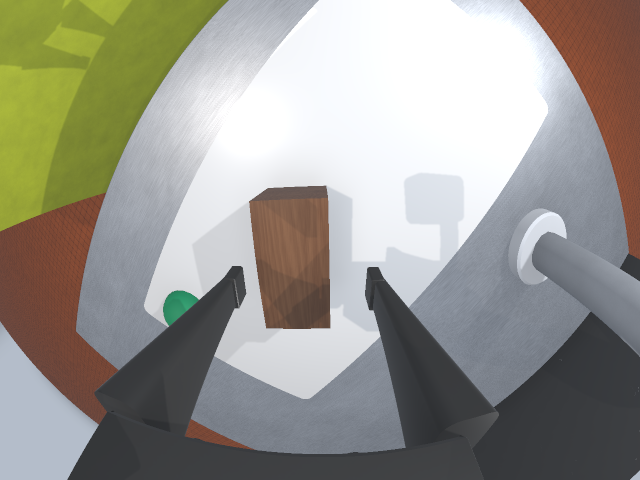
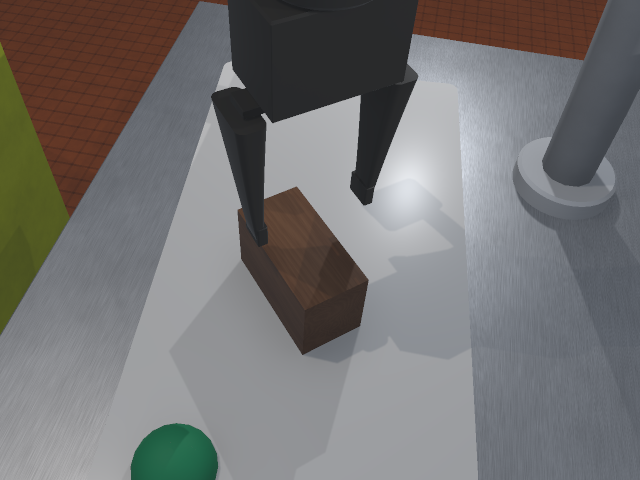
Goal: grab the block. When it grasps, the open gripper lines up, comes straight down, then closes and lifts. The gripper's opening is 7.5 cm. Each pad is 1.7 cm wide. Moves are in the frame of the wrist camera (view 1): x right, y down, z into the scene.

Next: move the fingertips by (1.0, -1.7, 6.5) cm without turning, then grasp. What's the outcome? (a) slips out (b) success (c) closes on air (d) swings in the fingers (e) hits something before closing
e
